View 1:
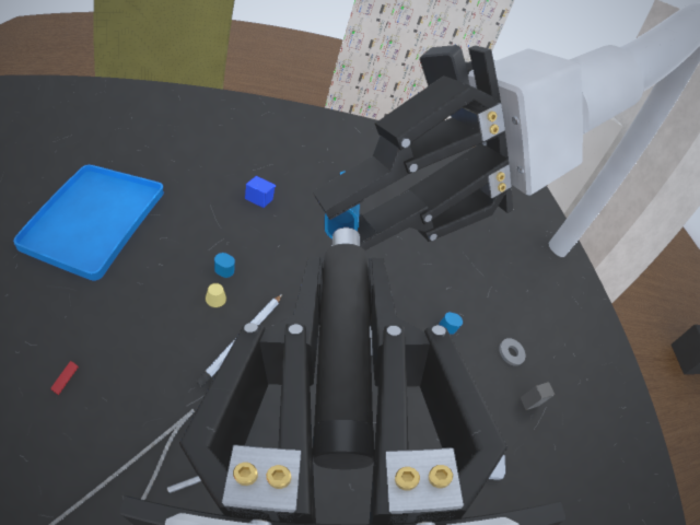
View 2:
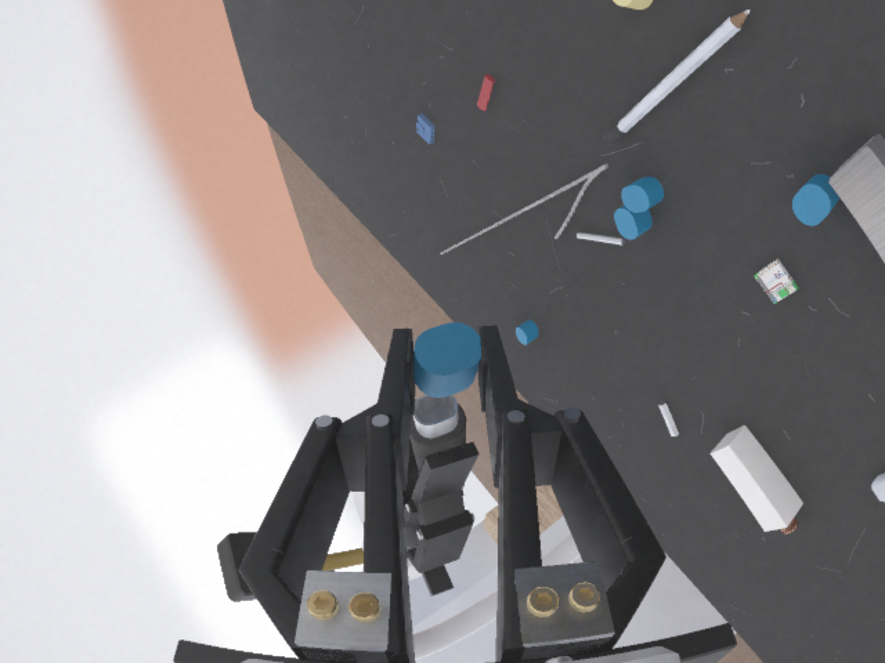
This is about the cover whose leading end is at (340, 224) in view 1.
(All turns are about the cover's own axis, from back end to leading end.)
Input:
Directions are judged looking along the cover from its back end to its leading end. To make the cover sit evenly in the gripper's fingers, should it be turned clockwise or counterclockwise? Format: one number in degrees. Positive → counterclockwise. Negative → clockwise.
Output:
-21

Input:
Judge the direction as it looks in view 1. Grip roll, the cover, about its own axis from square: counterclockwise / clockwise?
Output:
Clockwise

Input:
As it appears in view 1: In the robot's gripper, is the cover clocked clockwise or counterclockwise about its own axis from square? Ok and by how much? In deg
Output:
Clockwise, 21°
